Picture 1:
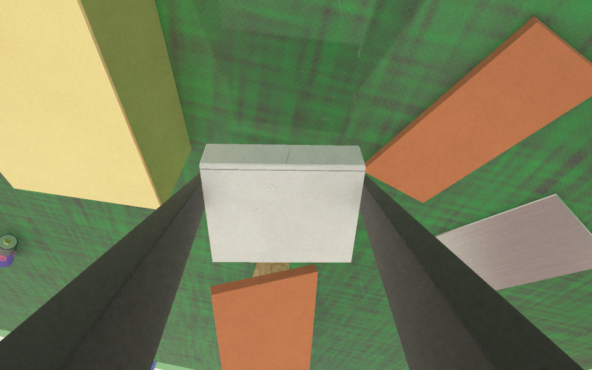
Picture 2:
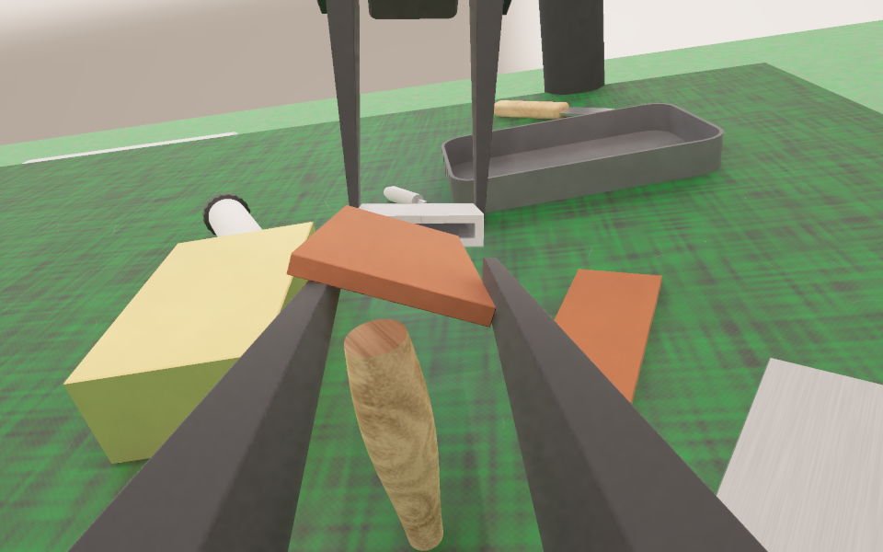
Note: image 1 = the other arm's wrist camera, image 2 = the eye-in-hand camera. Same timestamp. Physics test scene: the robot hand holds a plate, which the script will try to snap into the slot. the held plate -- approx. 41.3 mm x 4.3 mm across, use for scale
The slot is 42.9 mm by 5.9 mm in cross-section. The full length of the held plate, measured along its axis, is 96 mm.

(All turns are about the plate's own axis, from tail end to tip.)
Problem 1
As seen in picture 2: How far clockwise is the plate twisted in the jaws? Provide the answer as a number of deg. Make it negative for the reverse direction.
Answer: 16
